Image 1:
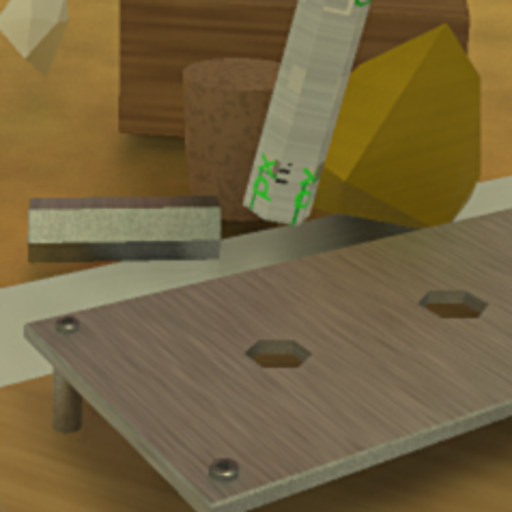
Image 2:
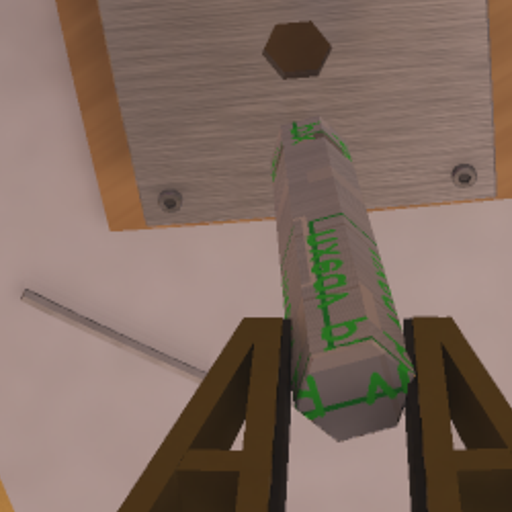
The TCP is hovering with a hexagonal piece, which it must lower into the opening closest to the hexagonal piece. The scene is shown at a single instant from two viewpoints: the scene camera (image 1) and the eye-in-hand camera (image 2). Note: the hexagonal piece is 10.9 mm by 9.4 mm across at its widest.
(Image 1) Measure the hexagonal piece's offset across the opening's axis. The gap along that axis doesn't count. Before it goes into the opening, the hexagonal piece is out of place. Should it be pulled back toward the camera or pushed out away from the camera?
Pushed out
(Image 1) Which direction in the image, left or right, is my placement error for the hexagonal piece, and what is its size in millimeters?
Left, 1 mm
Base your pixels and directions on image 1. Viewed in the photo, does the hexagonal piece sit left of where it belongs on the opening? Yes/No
Yes
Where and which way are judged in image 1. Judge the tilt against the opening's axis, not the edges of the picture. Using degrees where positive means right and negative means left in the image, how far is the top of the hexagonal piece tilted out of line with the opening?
13°
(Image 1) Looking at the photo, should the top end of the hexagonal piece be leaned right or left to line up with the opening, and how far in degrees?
Left, 13°
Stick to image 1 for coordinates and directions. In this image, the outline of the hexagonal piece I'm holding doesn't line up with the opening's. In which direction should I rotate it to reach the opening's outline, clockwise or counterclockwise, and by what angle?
Clockwise, 8°.
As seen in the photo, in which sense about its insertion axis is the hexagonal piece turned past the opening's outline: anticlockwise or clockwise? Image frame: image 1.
anticlockwise
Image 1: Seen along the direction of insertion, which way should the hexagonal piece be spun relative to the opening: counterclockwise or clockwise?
It should be spun clockwise.
